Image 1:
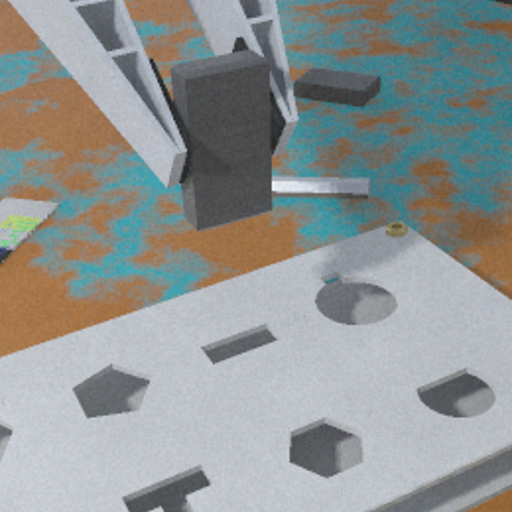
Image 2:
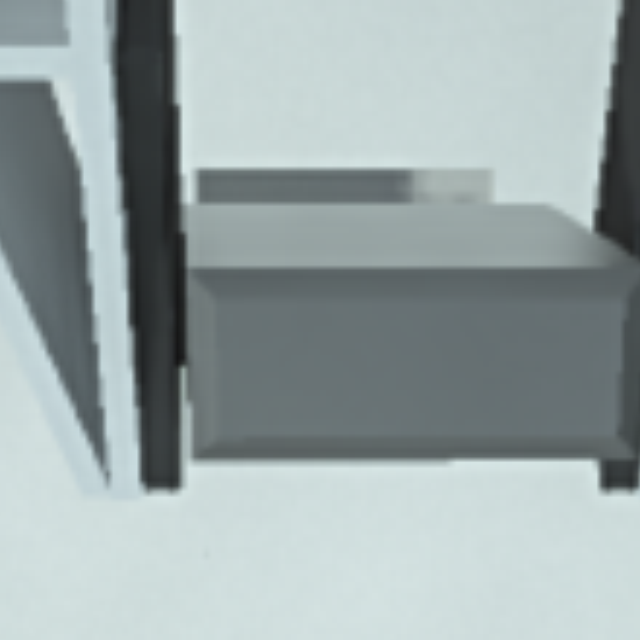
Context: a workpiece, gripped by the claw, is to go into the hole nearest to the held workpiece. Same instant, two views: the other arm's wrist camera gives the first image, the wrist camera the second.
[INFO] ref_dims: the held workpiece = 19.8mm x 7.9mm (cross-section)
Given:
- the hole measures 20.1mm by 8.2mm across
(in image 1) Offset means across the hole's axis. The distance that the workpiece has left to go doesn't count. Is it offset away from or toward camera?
Away

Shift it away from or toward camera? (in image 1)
Toward

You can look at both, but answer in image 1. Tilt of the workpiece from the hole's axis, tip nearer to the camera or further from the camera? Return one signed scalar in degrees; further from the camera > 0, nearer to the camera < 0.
-1

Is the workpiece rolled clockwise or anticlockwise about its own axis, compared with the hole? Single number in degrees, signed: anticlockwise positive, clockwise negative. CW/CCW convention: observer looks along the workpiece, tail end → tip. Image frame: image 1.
0

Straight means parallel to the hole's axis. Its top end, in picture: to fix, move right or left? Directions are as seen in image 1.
left

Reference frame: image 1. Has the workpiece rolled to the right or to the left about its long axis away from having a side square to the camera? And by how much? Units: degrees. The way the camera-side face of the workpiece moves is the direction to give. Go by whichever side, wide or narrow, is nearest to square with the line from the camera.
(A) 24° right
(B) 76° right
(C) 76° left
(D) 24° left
A
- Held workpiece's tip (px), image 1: [228, 217]
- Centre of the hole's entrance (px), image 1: [240, 343]
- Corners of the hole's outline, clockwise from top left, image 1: [200, 347], [266, 323], [280, 338], [213, 364]
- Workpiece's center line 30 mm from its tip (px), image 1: [221, 97]
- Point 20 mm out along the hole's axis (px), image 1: [234, 282]
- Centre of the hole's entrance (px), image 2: [344, 236]
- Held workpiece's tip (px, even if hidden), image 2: [363, 279]
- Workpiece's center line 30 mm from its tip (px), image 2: [404, 345]
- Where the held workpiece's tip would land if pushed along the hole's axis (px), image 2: [350, 222]
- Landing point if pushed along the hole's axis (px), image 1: [240, 340]

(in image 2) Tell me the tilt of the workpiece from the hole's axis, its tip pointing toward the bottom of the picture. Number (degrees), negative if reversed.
0
